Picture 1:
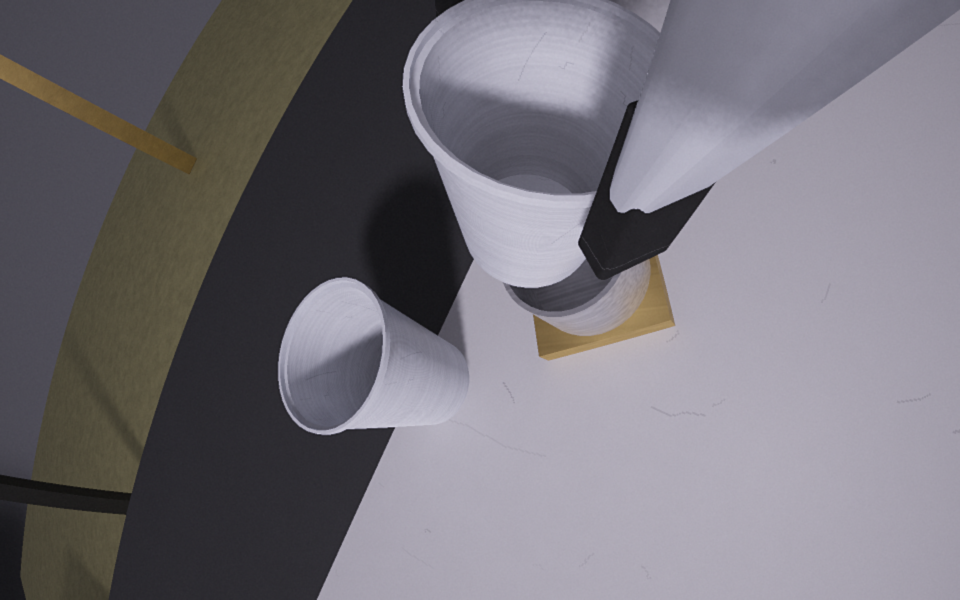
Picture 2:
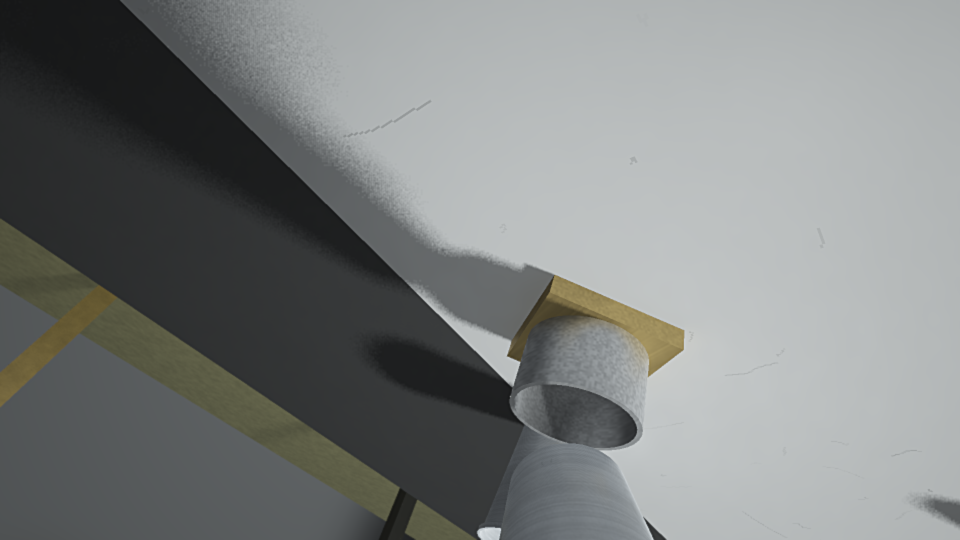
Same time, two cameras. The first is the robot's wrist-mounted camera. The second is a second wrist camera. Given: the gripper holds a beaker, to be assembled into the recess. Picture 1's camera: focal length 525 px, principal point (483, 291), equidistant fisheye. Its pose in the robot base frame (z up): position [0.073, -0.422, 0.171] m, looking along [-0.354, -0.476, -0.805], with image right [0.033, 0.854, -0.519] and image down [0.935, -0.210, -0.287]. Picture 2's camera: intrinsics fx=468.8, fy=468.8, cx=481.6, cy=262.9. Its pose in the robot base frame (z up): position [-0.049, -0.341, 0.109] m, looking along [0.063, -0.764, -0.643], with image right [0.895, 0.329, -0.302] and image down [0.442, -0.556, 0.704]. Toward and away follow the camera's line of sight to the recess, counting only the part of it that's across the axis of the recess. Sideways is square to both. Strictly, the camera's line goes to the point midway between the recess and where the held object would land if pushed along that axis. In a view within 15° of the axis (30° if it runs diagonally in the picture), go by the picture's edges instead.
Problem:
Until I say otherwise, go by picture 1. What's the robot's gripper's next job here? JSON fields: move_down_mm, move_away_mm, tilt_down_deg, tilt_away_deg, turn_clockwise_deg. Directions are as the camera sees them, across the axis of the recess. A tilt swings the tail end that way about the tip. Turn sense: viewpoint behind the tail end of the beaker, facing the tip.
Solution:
{"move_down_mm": -1.6, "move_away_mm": 2.0, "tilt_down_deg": 24, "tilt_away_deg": 21, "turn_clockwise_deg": 0}
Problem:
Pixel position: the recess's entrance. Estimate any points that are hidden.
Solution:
(560, 248)
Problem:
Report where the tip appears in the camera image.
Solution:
(528, 227)
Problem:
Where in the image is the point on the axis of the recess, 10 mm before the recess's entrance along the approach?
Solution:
(546, 235)
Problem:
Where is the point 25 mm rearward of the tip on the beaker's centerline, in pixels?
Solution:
(537, 175)
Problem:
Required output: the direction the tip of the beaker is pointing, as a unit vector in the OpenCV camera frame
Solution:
[0.00, 0.34, 0.94]
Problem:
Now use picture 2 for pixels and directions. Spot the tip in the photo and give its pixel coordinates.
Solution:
(567, 491)
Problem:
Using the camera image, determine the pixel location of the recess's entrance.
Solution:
(573, 418)
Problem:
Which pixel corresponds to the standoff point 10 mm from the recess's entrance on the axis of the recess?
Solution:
(567, 448)
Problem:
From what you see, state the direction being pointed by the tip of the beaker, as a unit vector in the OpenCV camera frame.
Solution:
[0.08, -0.32, 0.94]
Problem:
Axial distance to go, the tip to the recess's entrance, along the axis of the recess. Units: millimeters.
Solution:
21.7 mm
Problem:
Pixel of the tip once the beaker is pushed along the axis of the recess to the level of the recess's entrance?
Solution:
(580, 421)
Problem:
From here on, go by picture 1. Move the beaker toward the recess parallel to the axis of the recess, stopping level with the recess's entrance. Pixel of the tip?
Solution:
(561, 255)
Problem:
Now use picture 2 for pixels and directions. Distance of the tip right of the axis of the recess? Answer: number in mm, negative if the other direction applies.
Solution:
+2.3
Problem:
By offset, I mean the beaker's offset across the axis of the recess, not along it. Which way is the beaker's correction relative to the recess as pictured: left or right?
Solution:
Left
